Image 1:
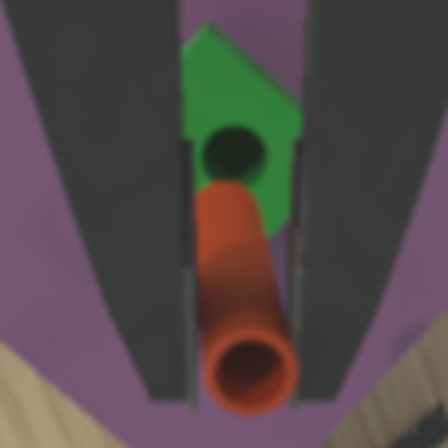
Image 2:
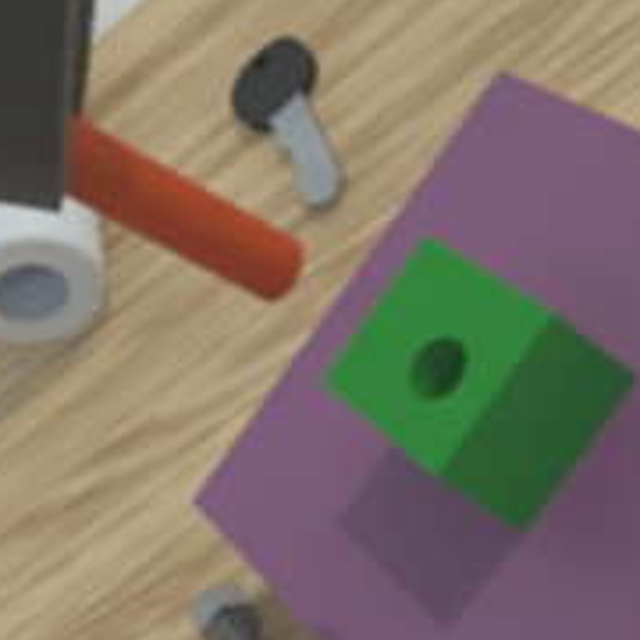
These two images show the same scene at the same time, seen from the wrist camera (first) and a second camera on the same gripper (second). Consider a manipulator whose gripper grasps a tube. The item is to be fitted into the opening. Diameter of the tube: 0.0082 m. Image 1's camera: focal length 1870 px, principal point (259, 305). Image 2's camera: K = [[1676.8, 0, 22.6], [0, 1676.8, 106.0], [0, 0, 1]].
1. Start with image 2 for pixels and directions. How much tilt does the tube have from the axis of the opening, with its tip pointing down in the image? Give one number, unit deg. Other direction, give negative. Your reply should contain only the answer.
-5
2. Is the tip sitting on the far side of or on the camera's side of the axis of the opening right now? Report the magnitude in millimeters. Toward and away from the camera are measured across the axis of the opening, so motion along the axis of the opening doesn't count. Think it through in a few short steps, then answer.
Tip at (278, 269), opening at (437, 368)
Gap along the axis ≈ 26.4 mm
Pushed straight in, it lands at (419, 366)
Its miss has a component of 16.1 px away from the camera
Scale that way ≈ 5.93 px/mm
Offset = 16.1 / 5.93 = 2.7 mm
Answer: Far side, 2.7 mm
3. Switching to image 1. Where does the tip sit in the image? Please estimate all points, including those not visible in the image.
(224, 216)
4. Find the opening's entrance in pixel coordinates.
(234, 157)
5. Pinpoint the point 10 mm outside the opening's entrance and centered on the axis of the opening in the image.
(234, 170)
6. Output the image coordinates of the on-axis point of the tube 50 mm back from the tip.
(248, 358)
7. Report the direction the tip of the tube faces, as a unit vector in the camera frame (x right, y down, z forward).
[-0.06, -0.30, 0.95]
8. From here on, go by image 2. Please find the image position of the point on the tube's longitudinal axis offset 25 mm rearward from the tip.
(114, 180)
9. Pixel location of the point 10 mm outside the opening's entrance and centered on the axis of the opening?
(385, 333)
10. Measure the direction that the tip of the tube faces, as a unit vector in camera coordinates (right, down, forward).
[0.78, 0.43, 0.45]
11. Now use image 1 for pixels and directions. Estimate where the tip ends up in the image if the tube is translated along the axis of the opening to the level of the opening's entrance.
(226, 178)
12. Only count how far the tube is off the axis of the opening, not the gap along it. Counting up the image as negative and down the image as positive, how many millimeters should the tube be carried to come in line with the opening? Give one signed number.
-2.7 mm
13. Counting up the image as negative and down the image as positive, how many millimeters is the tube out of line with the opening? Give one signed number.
+2.7 mm
